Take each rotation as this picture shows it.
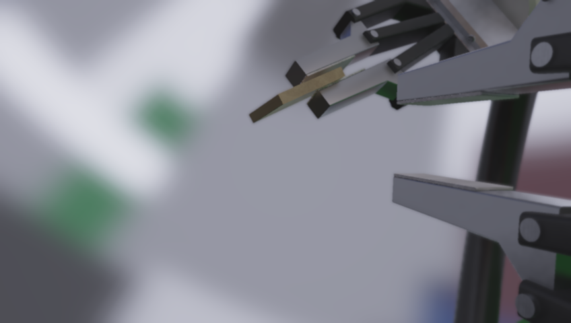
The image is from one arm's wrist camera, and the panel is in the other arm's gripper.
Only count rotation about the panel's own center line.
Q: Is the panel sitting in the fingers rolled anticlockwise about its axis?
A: no
